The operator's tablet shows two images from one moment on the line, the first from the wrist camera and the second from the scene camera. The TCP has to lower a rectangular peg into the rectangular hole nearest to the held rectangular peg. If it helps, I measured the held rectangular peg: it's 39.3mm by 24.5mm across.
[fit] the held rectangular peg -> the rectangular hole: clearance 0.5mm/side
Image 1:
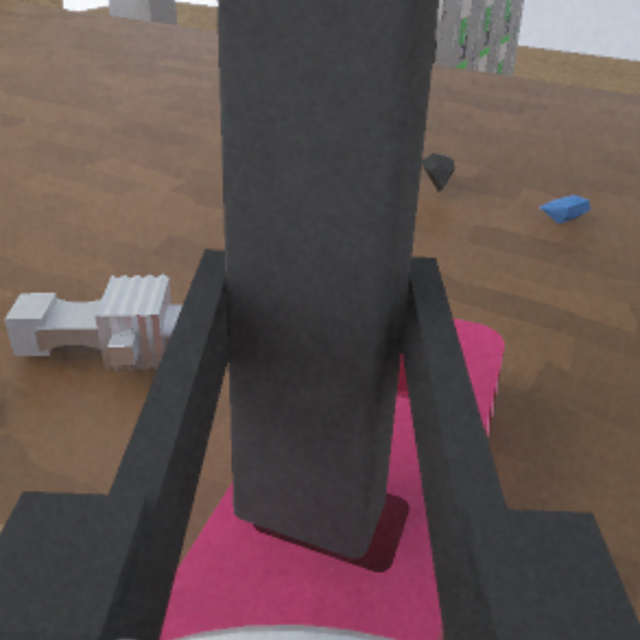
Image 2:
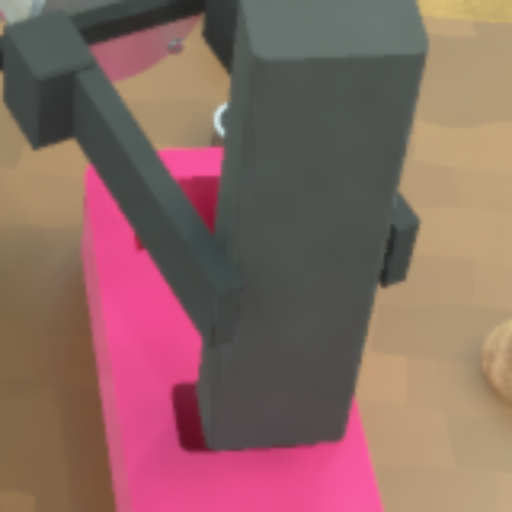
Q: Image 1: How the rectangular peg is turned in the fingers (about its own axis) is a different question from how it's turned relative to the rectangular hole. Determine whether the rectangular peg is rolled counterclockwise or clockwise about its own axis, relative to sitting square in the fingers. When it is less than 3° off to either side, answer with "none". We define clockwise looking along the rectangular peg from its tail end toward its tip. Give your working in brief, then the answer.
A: Across its tip, its midline runs from [248, 483] to [376, 526]
Square in the fingers, that would run from [241, 501] to [379, 507]
So it's rolled about 20° clockwise
=> Clockwise
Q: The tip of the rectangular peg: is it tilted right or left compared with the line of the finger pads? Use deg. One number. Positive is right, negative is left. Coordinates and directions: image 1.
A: 0
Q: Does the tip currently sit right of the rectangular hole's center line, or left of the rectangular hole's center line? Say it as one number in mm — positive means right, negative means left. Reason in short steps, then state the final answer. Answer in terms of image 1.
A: Tip at [310, 504], rectangular hole at [332, 514]
Gap along the axis ≈ 0.9 mm
Pushed straight in, it lands at [310, 506]
Its miss has a component of 21.8 px left
Scale that way ≈ 3.52 px/mm
Offset = 21.8 / 3.52 = 6.2 mm
=> -6.2
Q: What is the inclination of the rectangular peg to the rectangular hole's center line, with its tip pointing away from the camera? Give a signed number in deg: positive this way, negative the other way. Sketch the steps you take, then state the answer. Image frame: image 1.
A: If it were straight, the rectangular peg would be seen about 40° from end-on
It's seen about 42° from end-on
Its tail end leans 42 - 40 = 2° away from the camera, so its tip points toward the camera
=> -2
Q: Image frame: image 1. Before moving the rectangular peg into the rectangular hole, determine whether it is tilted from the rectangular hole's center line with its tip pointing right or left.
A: Left
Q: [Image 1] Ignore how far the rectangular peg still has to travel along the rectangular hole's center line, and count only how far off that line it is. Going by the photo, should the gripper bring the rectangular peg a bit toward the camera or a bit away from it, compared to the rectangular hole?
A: A bit toward the camera, 2.5 mm.
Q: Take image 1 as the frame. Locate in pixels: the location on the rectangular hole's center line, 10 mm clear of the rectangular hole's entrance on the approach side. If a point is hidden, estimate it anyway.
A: [332, 489]
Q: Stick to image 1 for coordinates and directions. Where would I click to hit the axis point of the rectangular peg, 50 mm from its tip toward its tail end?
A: [315, 362]
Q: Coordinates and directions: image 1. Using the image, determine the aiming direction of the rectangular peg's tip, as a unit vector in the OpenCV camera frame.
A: [-0.04, 0.89, 0.45]
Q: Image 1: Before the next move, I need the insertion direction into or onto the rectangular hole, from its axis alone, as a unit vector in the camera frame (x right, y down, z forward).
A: [-0.01, 0.88, 0.48]
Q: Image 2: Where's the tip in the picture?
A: [270, 411]
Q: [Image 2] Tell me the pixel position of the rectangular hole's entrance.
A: [246, 413]
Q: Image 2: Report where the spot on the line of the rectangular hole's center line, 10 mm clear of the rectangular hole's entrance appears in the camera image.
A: [249, 390]
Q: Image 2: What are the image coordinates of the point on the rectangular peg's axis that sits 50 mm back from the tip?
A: [289, 294]
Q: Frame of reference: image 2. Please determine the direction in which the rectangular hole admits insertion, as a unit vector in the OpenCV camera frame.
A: [-0.08, 0.65, 0.76]
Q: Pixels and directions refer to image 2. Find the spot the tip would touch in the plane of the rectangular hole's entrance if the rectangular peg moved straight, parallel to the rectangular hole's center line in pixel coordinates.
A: [270, 413]
